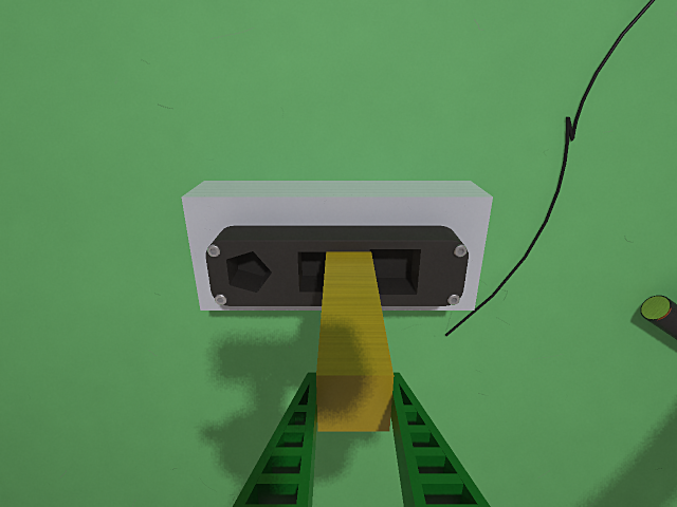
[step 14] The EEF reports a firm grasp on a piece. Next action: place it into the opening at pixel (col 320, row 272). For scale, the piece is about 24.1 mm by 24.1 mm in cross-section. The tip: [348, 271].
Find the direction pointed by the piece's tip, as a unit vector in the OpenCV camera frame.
[0.00, -0.41, 0.91]
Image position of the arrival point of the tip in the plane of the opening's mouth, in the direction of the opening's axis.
[348, 271]
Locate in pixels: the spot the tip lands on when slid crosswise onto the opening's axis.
[320, 272]
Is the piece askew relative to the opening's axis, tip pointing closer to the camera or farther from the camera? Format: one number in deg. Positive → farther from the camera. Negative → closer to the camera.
-1
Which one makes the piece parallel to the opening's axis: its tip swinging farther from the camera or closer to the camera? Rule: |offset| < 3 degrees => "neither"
neither
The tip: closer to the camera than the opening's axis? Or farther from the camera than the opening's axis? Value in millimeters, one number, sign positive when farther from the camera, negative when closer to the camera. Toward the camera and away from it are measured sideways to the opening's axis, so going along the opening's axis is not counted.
-0.9
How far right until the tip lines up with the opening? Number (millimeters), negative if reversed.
-15.2
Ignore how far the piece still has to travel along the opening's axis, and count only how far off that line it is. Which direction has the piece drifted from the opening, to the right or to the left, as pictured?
It has drifted to the right.
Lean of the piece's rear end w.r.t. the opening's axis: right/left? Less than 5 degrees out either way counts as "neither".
neither
